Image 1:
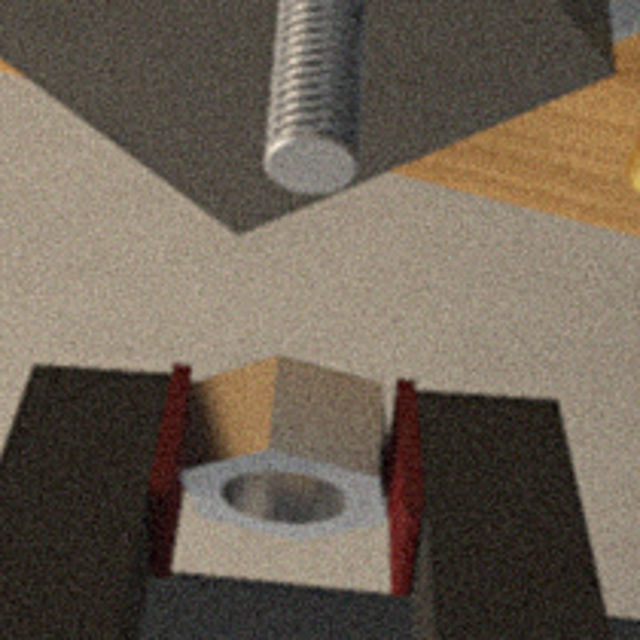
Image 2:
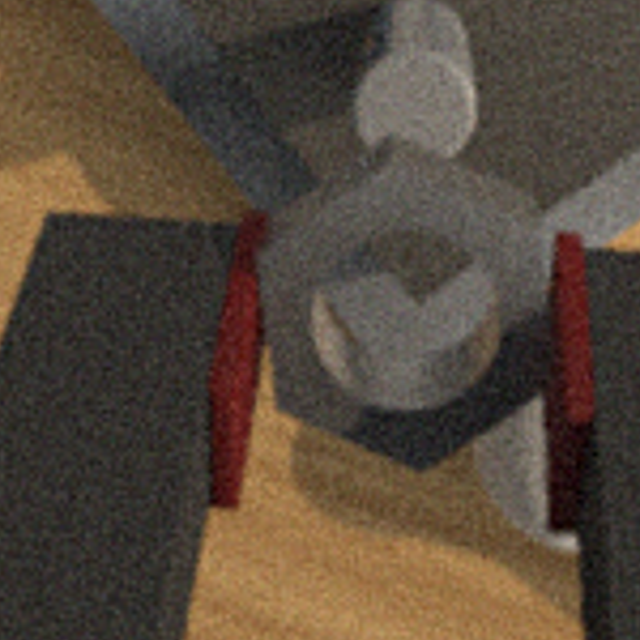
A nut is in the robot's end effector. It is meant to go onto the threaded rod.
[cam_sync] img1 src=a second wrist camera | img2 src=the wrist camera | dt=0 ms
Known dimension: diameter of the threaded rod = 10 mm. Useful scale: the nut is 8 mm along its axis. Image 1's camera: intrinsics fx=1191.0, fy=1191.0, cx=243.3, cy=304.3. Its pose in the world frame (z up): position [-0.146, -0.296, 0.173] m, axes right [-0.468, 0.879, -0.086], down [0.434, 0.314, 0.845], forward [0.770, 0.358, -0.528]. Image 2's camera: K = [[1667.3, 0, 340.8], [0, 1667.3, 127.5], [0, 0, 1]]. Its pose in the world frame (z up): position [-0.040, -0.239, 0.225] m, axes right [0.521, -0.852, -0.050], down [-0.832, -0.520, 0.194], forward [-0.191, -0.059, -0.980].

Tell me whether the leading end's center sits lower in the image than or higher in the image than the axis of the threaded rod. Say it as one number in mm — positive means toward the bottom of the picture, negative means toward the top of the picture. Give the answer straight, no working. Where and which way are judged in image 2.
4.9

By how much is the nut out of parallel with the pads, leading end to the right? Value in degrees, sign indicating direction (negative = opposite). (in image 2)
-1
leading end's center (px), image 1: (292, 406)
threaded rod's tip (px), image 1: (311, 167)
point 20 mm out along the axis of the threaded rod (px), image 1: (299, 334)
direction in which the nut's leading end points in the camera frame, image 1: [0.10, -0.84, 0.53]
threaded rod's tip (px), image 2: (413, 110)
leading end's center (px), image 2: (406, 278)
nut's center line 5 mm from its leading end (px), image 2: (406, 302)
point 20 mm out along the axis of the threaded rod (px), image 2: (411, 165)
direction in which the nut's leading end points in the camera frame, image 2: [0.04, -0.20, 0.98]
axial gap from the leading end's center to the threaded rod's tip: 30.1 mm
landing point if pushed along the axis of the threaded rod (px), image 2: (411, 170)
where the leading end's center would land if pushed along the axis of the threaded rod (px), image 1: (312, 136)
